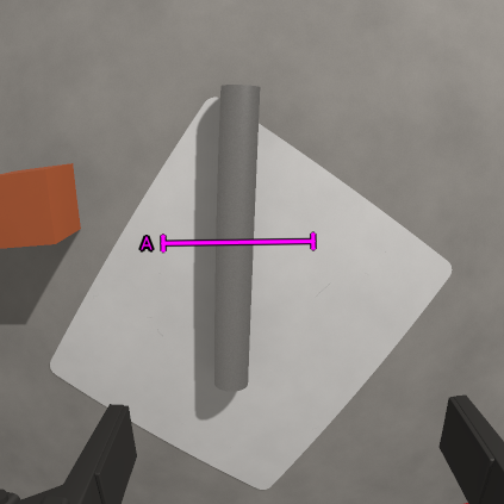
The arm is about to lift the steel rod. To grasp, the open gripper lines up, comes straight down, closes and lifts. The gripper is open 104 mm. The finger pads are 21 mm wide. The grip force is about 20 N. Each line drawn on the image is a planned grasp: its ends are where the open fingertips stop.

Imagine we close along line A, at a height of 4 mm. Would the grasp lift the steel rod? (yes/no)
yes
